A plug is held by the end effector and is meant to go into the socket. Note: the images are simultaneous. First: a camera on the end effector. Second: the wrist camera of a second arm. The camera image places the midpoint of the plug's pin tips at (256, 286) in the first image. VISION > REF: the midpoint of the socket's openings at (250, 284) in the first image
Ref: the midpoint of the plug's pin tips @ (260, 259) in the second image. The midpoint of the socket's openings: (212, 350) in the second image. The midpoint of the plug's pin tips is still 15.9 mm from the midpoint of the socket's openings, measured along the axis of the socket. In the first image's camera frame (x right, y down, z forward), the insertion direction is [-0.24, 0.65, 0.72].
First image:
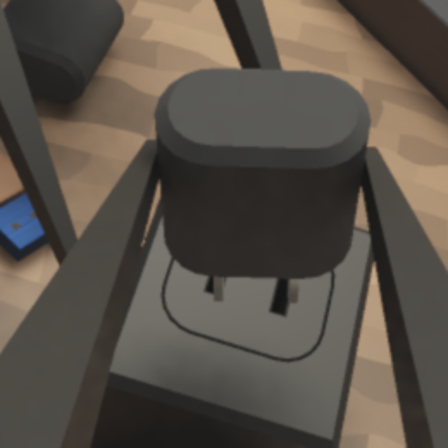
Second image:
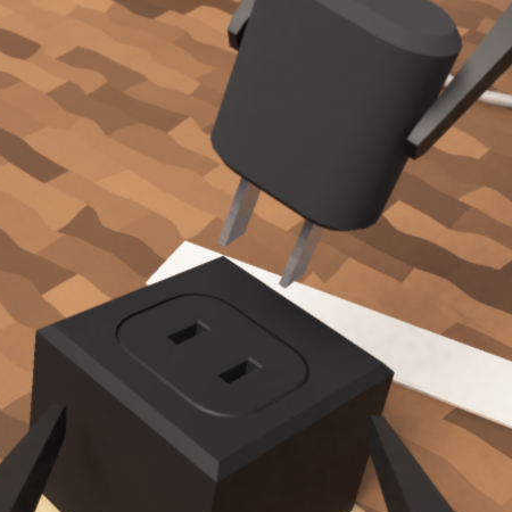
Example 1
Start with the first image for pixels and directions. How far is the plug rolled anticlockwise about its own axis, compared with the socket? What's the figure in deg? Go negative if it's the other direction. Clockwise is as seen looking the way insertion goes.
12

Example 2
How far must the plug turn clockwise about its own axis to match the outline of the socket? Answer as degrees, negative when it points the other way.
12

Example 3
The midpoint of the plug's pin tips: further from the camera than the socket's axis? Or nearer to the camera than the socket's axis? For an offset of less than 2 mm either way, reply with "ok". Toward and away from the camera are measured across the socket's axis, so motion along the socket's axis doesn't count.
Nearer

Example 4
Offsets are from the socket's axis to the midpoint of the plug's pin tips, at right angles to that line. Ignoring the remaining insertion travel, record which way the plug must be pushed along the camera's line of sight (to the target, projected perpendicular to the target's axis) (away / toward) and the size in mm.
Away, 8.0 mm

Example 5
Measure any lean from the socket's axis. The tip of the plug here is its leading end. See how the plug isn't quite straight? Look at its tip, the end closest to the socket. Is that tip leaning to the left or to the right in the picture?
Right

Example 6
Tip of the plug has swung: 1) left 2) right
2
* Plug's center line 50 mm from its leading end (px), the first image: (263, 112)
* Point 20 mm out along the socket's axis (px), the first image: (272, 234)
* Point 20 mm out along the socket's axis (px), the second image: (230, 252)
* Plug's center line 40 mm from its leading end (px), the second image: (342, 55)
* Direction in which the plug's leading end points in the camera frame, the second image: [-0.31, 0.74, 0.60]
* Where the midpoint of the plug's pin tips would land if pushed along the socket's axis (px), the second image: (245, 334)
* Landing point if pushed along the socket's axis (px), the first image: (239, 324)
